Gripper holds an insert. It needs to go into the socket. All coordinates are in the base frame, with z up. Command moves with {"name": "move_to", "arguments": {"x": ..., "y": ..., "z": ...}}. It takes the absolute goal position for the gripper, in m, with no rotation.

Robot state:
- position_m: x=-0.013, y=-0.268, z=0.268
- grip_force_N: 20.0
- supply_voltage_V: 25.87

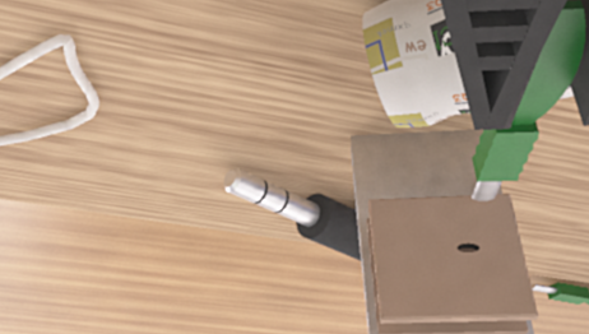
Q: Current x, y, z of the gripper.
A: x=-0.013, y=-0.268, z=0.268
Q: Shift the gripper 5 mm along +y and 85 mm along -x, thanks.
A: {"name": "move_to", "arguments": {"x": -0.098, "y": -0.263, "z": 0.268}}
